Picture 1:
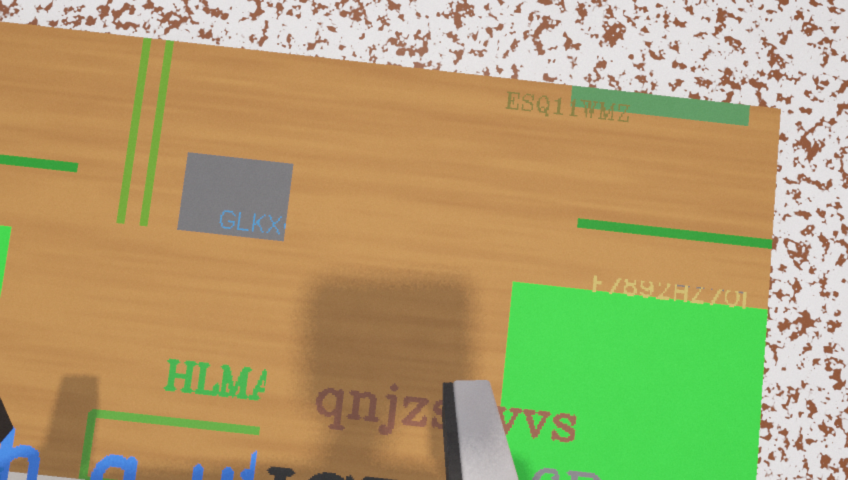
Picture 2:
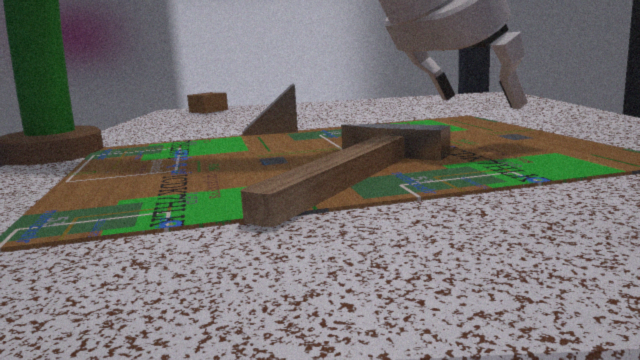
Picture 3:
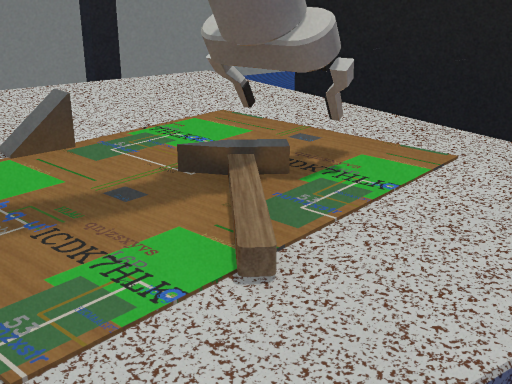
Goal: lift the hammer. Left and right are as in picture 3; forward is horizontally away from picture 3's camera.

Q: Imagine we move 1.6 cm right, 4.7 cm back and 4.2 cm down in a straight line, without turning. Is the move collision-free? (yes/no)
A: no
